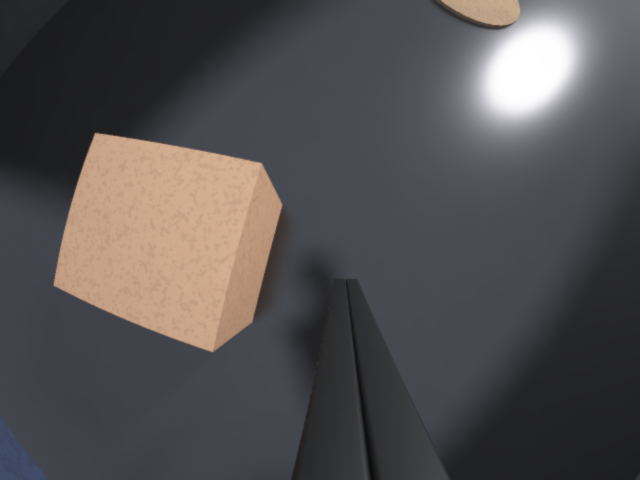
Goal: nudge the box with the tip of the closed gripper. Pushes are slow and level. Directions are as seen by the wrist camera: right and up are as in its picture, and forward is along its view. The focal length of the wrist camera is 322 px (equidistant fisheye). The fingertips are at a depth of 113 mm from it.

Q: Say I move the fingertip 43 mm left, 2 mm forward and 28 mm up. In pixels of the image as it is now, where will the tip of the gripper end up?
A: [226, 215]

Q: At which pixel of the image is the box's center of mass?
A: [176, 239]

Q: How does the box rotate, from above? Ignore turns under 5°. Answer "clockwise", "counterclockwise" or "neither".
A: counterclockwise

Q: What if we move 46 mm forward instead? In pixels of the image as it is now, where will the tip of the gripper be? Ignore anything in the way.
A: [337, 278]

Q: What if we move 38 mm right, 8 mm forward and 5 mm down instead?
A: [437, 299]

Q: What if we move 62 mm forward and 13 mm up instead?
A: [335, 250]

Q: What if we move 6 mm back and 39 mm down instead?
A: [343, 401]

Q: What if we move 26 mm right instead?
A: [415, 292]

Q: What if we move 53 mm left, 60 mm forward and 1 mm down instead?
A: [238, 276]

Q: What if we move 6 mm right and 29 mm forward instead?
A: [353, 282]

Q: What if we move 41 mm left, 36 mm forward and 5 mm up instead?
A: [251, 269]
